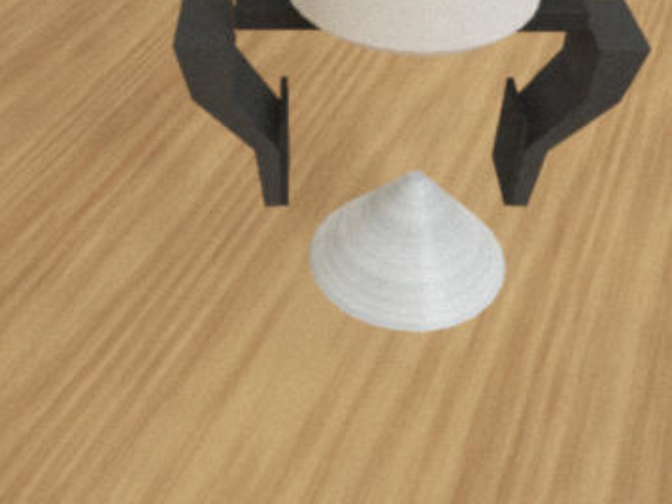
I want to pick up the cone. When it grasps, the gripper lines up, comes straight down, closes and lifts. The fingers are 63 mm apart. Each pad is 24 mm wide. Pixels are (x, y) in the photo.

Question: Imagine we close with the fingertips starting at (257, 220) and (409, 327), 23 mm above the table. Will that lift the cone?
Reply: No.
